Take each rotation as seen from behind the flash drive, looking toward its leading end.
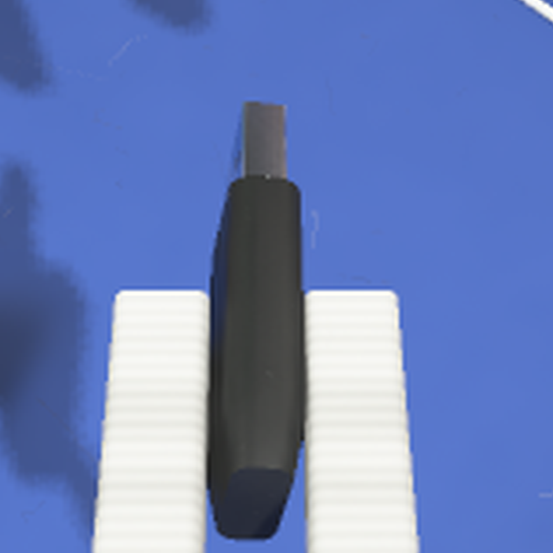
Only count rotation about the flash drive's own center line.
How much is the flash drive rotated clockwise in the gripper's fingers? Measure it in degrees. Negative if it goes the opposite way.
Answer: 9.7
